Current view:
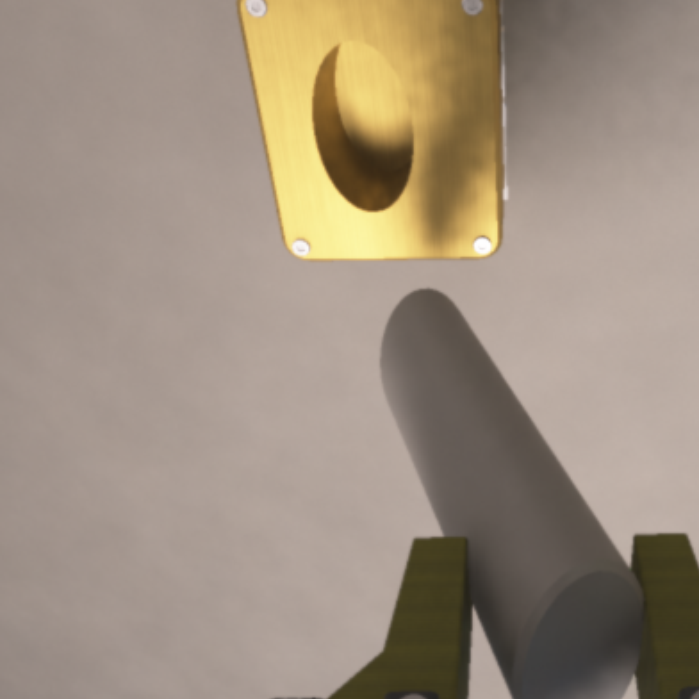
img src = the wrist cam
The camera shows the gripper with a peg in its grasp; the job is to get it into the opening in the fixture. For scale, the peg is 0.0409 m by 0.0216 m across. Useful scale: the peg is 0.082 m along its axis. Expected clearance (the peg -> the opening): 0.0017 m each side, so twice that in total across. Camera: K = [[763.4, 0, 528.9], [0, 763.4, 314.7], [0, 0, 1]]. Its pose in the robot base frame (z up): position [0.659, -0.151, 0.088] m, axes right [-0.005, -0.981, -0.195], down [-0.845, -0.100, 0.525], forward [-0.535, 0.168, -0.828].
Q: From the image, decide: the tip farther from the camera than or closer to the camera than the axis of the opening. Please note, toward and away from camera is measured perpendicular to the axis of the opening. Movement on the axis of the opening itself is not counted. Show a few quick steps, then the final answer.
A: Tip at x=426, y=364, opening at x=363, y=131
Gap along the axis ≈ 45.4 mm
Pushed straight in, it lands at x=442, y=268
Its miss has a component of 106.2 px farther from the camera
Scale that way ≈ 3.42 px/mm
Offset = 106.2 / 3.42 = 31.1 mm
Answer: farther

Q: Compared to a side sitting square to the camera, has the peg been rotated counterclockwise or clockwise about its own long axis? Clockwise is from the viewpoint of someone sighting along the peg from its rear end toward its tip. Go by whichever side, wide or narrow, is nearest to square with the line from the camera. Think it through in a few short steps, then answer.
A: Across its tip, its midline runs from x=385, y=374 to x=466, y=354
Square to the camera, that would run from x=388, y=384 to x=463, y=344
So it's rolled about 18° clockwise
Answer: clockwise

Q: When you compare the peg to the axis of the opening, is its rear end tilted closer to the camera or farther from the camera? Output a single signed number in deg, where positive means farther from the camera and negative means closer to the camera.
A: -9

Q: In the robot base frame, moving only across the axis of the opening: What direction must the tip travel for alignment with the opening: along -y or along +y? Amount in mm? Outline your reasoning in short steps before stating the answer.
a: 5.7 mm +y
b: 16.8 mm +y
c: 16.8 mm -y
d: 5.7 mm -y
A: Move right ≈ -29.7 mm, along [-0.34, -0.92, -0.20]
Move farther from the camera ≈ -31.1 mm, along [-0.94, 0.34, 0.07]
y: -29.7 × -0.92 + -31.1 × 0.34 = 16.8 mm
Answer: b

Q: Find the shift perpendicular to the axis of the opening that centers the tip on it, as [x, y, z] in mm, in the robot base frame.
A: [39.4, 16.9, 3.6]

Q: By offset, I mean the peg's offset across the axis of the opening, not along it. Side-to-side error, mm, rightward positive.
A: 29.7 mm

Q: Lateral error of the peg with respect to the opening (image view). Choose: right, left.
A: Right

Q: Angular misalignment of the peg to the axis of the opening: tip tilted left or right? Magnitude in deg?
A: left, 20°

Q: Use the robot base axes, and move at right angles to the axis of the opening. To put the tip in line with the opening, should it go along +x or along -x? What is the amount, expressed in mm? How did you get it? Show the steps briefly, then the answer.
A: Move right ≈ -29.7 mm, along [-0.34, -0.92, -0.20]
Move farther from the camera ≈ -31.1 mm, along [-0.94, 0.34, 0.07]
x: -29.7 × -0.34 + -31.1 × -0.94 = 39.3 mm
Answer: +x, 39.3 mm

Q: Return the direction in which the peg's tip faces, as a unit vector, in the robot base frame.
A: [-0.01, 0.56, -0.83]

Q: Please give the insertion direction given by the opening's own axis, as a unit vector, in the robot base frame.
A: [0.00, 0.21, -0.98]

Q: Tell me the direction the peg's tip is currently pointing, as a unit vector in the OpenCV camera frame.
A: [-0.39, -0.48, 0.79]

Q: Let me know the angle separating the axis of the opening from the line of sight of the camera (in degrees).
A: 22°

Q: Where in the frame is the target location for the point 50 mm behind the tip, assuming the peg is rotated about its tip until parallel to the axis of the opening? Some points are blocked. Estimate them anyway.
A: x=398, y=533

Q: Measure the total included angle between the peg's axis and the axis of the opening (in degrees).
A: 22°
